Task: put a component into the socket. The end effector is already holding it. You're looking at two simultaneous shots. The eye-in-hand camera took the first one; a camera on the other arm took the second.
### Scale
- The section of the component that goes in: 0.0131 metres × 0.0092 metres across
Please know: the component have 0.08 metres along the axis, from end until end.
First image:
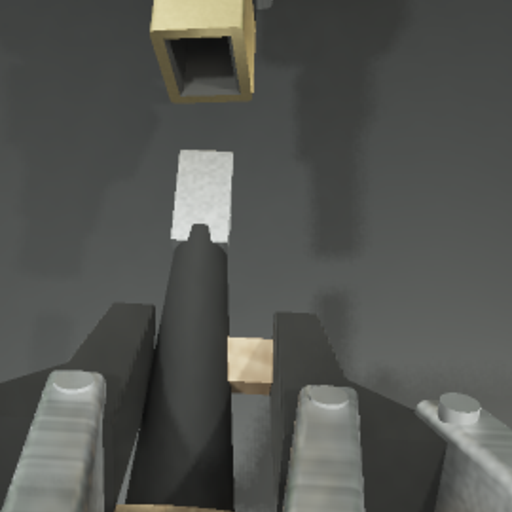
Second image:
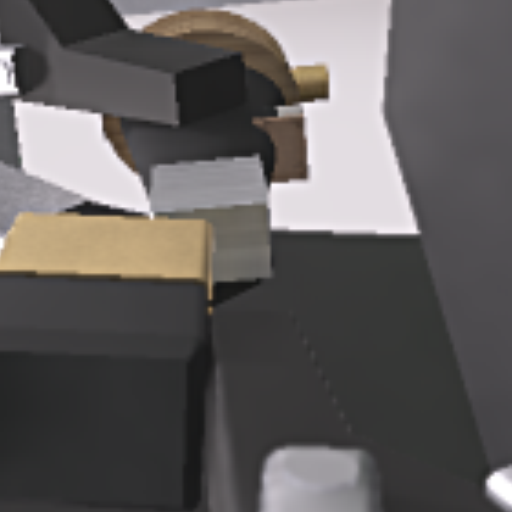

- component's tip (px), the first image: (207, 170)
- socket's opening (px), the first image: (204, 68)
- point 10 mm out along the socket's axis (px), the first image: (200, 115)
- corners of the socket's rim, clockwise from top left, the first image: (168, 41), (227, 39), (236, 92), (183, 93)
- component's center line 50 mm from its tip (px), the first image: (185, 446)
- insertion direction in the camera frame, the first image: [0.05, -0.93, 0.37]
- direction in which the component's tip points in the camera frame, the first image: [0.06, -0.91, 0.41]
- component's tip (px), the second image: (212, 245)
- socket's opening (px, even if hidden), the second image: (112, 291)
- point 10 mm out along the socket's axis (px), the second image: (121, 256)
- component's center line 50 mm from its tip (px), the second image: (203, 130)
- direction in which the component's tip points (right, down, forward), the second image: [-0.02, 0.34, -0.94]
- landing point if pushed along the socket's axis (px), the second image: (209, 296)
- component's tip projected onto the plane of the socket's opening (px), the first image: (212, 101)
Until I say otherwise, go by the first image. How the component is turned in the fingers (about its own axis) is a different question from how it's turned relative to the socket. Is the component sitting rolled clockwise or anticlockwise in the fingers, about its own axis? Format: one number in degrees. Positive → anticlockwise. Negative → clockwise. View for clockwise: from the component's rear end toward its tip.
0
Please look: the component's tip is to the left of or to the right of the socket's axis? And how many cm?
right, 0.20 cm
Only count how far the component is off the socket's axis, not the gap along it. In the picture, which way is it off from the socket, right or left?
right
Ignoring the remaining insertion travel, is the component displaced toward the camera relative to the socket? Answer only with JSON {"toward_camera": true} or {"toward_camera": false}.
{"toward_camera": false}
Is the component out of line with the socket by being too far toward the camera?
No
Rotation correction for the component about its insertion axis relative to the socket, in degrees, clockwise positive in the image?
-7
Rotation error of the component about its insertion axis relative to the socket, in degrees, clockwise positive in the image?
+7
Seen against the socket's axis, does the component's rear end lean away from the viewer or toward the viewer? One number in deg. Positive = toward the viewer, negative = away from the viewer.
+3
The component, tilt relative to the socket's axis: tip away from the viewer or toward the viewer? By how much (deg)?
away, 3°
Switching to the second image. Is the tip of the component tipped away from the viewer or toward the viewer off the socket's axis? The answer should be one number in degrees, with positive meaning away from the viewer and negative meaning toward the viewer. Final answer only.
0
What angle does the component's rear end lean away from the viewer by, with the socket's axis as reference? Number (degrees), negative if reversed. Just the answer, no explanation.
0
